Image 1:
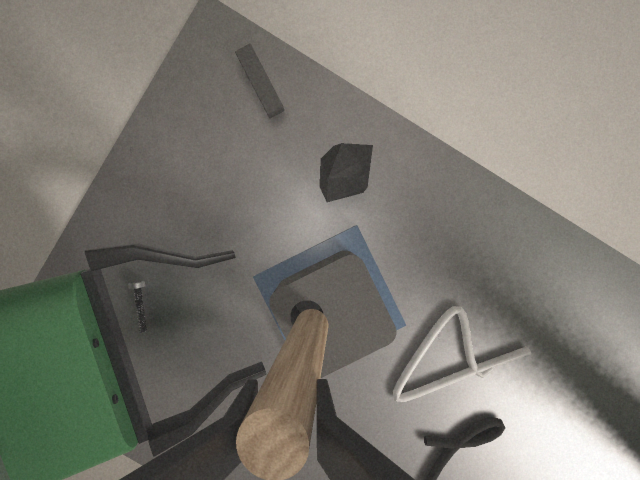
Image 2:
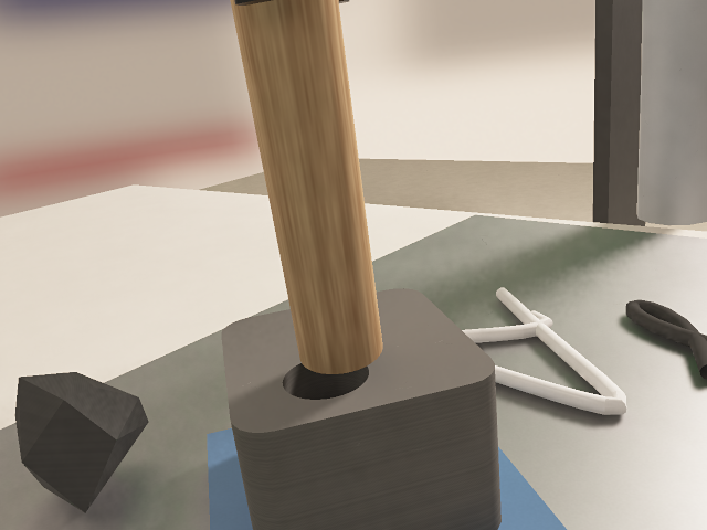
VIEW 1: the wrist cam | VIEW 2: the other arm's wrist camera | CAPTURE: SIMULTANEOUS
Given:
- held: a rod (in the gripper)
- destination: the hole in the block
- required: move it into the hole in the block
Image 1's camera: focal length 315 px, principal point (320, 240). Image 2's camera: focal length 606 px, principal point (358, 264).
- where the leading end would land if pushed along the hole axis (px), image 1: (311, 322)
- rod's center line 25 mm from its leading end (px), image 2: (326, 256)
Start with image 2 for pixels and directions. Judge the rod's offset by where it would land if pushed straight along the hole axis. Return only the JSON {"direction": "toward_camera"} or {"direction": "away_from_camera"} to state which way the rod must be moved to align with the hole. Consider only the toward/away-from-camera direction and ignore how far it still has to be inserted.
{"direction": "toward_camera"}
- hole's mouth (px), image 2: (325, 376)
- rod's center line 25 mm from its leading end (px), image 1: (307, 339)
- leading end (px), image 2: (341, 350)
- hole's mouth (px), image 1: (307, 316)
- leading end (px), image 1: (311, 325)
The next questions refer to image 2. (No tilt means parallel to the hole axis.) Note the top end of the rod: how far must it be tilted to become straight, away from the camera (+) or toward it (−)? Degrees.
4.8°
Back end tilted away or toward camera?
toward
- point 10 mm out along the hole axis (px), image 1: (306, 321)
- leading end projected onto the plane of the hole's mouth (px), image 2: (343, 369)
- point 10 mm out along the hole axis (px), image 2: (320, 339)
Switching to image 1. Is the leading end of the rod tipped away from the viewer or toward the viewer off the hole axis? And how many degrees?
toward, 0.4 degrees
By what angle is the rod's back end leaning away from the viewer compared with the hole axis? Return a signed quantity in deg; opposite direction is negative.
0.4
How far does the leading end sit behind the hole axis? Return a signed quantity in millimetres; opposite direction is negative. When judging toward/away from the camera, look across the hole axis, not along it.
4
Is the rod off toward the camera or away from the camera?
away from the camera
